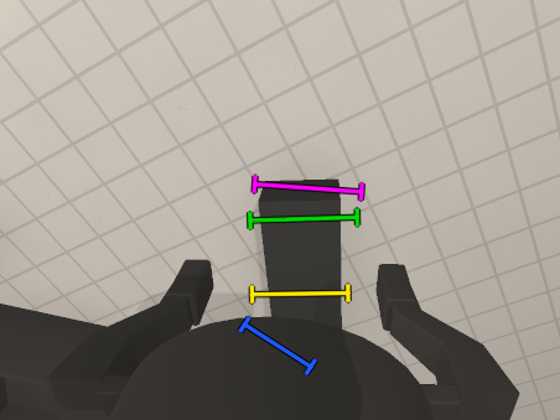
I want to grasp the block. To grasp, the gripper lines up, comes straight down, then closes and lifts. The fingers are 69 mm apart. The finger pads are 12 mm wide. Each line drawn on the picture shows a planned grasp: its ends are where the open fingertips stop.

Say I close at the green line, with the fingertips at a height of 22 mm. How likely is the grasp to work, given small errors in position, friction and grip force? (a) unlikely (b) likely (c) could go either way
b
